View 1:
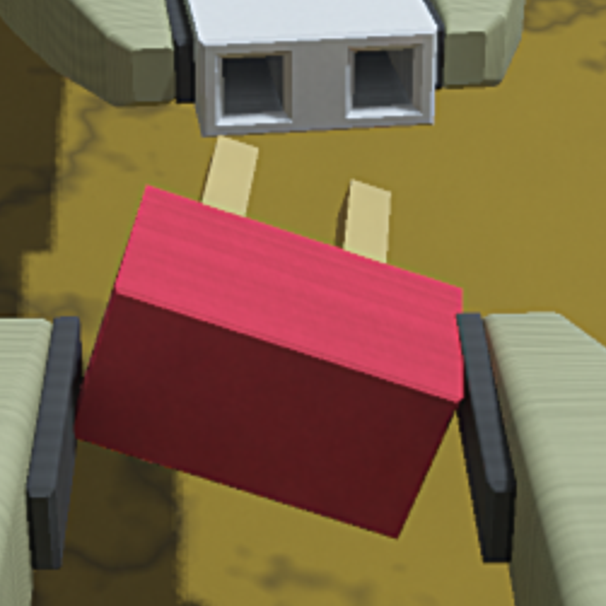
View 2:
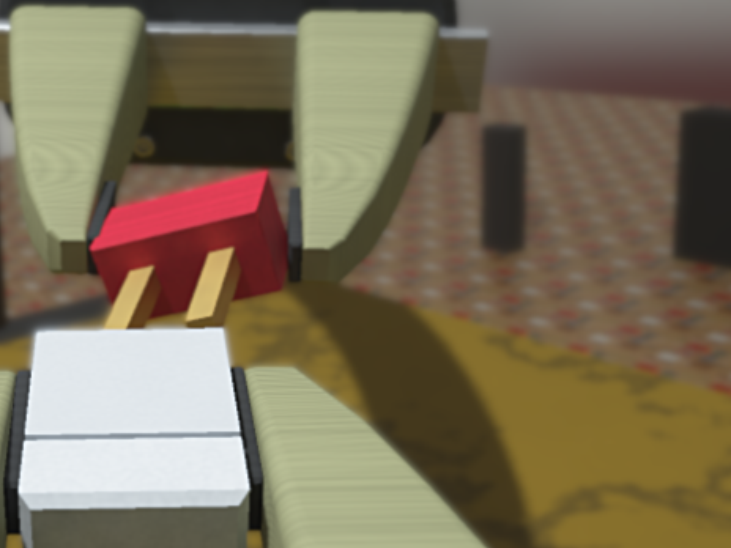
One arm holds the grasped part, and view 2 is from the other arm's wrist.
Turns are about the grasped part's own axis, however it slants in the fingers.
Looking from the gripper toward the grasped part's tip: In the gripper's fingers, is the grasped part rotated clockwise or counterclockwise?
clockwise
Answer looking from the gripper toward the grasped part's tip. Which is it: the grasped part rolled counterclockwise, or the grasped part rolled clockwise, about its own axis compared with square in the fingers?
clockwise
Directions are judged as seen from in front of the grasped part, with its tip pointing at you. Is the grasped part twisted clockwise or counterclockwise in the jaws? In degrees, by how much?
18 degrees counterclockwise
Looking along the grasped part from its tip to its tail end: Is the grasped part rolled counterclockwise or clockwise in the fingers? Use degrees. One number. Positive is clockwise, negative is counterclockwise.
-18
